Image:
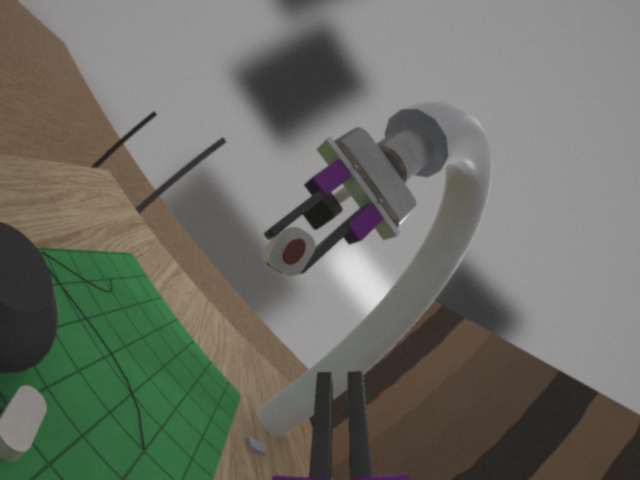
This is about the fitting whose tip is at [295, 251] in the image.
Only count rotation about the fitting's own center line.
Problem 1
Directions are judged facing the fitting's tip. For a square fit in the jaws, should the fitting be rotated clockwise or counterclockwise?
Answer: clockwise

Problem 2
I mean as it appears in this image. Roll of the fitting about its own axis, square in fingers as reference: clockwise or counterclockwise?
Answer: counterclockwise

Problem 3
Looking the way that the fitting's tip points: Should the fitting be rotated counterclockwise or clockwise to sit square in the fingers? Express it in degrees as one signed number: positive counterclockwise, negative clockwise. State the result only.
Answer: 19

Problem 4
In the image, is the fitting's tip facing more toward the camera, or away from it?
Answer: toward

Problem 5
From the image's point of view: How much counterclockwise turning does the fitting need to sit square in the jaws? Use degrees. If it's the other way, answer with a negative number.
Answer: -19
